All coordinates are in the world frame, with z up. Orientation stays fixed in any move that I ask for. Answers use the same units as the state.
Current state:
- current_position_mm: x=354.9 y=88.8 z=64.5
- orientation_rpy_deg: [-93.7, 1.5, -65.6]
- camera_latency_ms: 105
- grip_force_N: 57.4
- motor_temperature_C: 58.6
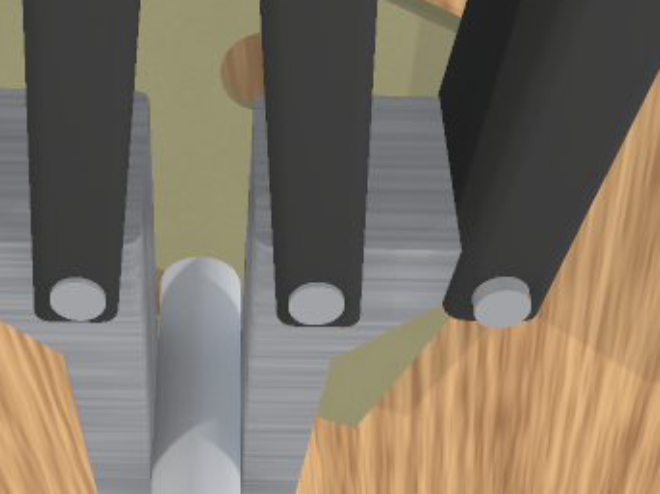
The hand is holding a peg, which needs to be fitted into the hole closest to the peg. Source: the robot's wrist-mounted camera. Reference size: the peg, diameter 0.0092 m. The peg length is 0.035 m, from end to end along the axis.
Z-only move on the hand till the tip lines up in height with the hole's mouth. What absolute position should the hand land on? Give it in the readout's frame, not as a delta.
x=354.9 y=88.8 z=26.9
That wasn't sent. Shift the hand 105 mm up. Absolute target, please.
x=354.9 y=88.8 z=169.5
